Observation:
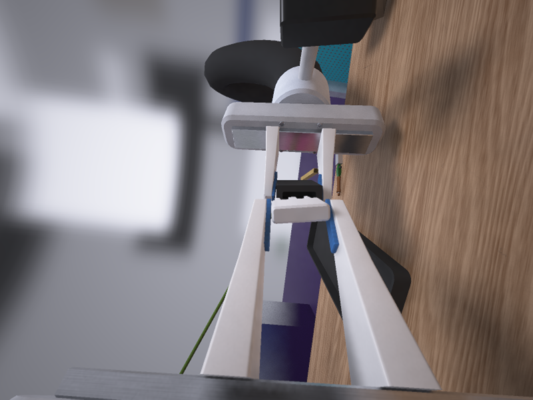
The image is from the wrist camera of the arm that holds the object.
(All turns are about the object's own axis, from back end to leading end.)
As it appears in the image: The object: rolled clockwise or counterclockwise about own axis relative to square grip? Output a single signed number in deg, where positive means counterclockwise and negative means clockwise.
4
